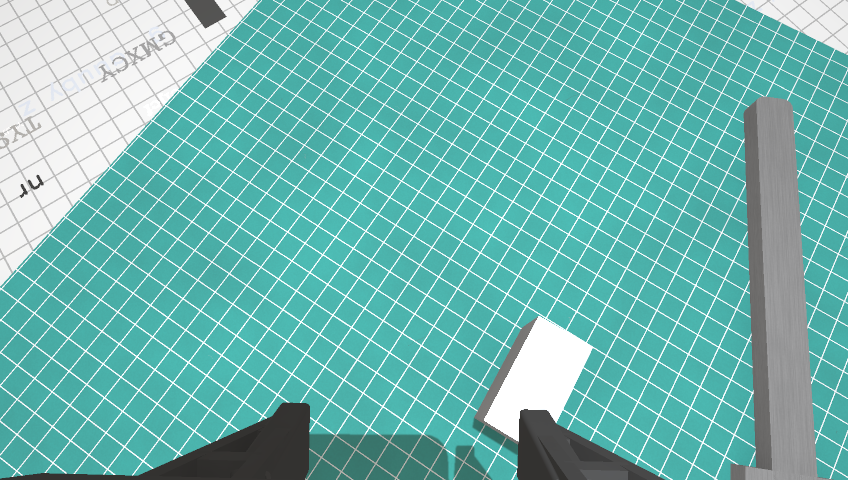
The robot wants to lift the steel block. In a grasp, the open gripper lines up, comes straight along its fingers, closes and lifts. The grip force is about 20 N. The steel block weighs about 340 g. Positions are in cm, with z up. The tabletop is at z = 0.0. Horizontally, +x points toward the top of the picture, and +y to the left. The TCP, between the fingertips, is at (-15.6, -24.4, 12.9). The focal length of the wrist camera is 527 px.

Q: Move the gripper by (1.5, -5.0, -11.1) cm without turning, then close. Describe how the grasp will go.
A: It's held firmly, and lifts cleanly.

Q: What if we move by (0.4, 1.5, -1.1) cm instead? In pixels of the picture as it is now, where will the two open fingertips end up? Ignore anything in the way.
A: (258, 418) and (448, 424)

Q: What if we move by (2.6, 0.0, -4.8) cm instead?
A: (343, 342) and (485, 346)

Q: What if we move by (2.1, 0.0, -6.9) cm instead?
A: (350, 362) and (478, 366)
